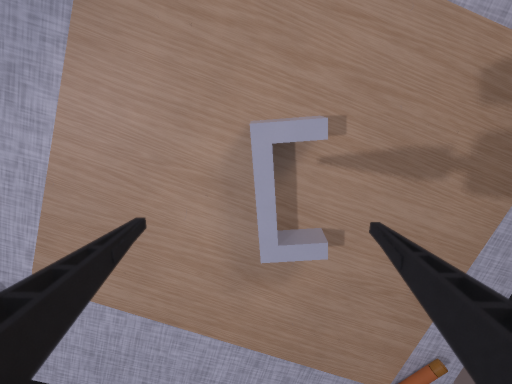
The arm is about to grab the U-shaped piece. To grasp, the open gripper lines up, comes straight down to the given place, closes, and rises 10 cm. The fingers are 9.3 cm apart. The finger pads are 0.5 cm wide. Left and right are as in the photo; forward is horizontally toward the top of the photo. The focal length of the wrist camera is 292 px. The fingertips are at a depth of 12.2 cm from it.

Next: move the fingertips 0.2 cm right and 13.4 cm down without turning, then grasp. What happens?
It's held firmly, and lifts cleanly.

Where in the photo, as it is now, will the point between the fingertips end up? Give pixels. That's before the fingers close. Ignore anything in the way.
[261, 160]

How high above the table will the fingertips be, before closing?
1.0 cm

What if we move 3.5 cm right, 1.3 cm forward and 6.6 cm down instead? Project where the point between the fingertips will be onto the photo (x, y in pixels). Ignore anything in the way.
[314, 161]

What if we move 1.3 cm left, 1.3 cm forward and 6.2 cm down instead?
[237, 163]
